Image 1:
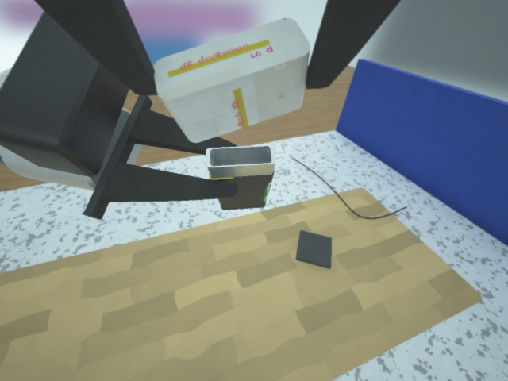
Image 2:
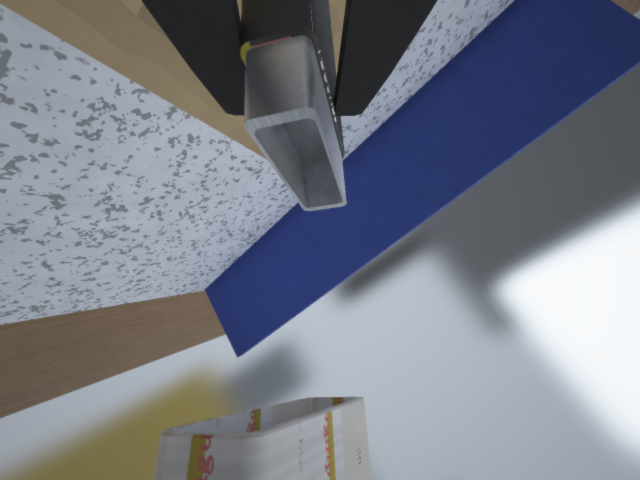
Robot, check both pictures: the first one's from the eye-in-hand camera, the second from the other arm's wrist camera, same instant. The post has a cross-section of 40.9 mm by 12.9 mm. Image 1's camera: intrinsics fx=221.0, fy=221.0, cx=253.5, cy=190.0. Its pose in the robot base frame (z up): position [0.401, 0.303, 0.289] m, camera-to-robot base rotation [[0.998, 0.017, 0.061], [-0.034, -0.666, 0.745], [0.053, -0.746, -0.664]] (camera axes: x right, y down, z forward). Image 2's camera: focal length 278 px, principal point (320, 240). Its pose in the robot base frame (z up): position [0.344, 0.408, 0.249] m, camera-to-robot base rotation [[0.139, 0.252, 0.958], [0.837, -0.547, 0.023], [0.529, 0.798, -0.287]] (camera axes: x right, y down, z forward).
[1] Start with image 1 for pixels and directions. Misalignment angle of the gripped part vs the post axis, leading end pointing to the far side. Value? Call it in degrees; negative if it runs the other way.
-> -1
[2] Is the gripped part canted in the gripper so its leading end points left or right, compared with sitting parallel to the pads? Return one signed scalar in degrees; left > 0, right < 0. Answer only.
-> -8
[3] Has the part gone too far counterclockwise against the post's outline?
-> Yes
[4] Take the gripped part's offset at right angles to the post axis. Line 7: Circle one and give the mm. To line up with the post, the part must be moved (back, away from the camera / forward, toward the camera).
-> Back, away from the camera, 6 mm
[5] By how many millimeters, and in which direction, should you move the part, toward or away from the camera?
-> 6 mm away from the camera
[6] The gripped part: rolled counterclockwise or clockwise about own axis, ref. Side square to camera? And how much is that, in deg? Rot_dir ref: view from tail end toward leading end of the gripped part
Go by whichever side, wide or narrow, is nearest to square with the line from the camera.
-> 6 deg counterclockwise
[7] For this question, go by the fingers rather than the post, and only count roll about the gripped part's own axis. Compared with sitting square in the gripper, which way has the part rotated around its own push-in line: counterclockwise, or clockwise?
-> It has rotated counterclockwise, by 13 degrees.
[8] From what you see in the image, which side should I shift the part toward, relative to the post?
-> The left
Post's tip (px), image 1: (240, 155)
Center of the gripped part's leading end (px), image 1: (241, 109)
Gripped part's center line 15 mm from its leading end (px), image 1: (234, 76)
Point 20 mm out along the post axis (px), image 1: (240, 136)
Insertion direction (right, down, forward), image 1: [-0.03, 0.34, 0.94]
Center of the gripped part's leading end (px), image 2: (290, 409)
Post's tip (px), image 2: (308, 175)
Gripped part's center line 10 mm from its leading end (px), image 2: (290, 476)
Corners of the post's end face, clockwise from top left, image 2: (239, 121), (315, 105), (347, 205), (305, 211)
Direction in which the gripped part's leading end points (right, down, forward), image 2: [-0.05, -0.91, 0.42]
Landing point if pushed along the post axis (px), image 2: (283, 181)
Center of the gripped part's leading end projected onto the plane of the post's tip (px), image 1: (243, 165)
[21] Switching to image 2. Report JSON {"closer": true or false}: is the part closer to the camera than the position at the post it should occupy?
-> {"closer": false}
